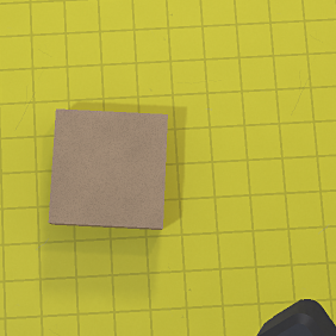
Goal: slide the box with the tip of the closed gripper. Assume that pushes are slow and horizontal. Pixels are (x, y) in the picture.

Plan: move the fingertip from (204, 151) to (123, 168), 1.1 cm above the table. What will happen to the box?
It slides along with almost no turn.
